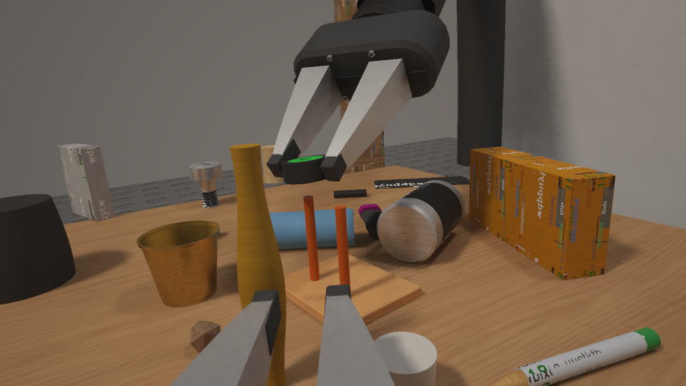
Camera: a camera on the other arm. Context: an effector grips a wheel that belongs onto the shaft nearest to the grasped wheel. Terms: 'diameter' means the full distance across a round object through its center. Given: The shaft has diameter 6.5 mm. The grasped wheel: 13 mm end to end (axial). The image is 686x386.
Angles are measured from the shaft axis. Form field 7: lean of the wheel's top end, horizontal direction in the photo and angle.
Left, 4°
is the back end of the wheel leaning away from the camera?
yes
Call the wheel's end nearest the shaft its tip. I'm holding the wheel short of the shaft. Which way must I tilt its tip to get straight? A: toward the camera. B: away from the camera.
B
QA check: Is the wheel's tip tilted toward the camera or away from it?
The tip is tilted 3° toward the camera.
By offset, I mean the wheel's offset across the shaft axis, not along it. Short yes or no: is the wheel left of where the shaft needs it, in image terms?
No
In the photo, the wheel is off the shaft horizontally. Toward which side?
The right side
